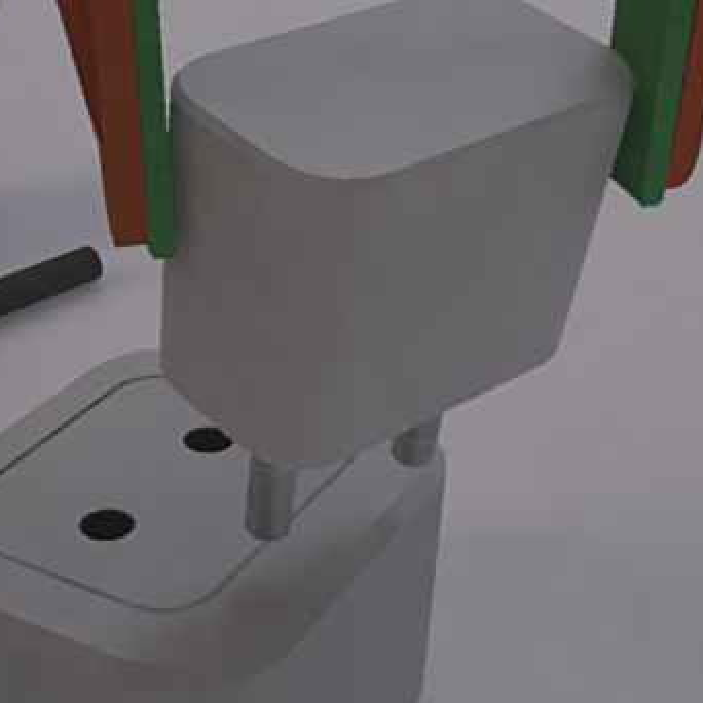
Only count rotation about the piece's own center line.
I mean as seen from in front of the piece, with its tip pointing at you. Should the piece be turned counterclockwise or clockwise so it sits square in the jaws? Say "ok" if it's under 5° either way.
Counterclockwise
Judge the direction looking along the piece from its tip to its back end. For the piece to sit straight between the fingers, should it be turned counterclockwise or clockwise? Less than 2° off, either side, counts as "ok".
Counterclockwise
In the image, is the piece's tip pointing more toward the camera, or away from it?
Away
